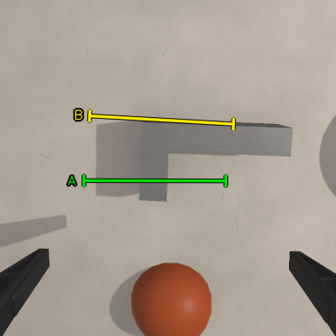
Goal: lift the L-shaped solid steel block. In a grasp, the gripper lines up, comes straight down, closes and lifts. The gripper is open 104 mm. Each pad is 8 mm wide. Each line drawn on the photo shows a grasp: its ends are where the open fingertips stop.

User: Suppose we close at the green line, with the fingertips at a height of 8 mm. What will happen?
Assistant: It's held firmly, and lifts cleanly.
